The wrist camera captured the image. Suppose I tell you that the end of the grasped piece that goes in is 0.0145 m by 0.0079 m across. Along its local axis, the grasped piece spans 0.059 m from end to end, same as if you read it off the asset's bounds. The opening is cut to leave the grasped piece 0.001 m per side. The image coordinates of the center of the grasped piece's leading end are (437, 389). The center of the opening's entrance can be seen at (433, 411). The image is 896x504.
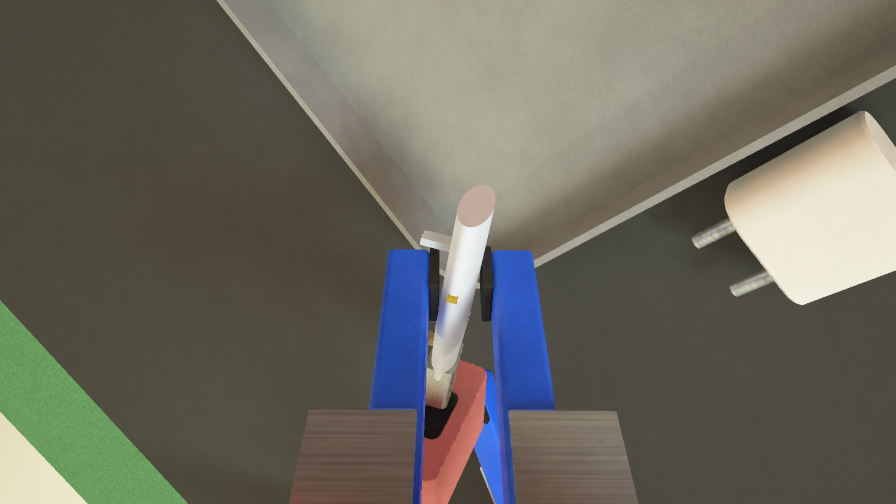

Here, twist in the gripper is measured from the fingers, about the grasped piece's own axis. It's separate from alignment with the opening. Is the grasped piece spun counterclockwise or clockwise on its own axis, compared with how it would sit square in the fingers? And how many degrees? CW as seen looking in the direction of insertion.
clockwise, 13 degrees

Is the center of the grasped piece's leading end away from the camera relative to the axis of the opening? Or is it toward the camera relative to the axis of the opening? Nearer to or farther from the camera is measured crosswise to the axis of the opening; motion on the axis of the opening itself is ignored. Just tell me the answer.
away

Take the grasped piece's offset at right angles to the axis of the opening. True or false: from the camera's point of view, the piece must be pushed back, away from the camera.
False

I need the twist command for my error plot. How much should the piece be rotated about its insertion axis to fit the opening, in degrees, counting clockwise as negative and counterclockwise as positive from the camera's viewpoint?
-11°

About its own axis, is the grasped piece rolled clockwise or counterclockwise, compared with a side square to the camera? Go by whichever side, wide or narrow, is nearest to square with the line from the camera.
clockwise

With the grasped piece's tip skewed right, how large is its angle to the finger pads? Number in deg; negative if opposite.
-9

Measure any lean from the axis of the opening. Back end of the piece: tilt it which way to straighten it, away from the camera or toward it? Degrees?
Toward the camera, 10°

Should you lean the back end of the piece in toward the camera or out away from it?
toward

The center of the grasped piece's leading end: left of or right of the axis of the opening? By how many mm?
right, 1.5 mm

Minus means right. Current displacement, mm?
-1.5 mm
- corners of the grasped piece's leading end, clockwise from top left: (431, 370), (455, 377), (444, 410), (418, 402)
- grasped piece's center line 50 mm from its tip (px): (469, 239)
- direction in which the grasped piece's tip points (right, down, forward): [-0.17, 0.84, 0.52]
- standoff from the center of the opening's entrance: 6.3 mm
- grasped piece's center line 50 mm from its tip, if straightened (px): (434, 260)
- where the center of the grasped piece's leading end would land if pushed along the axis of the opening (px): (437, 402)
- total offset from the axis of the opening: 3.2 mm
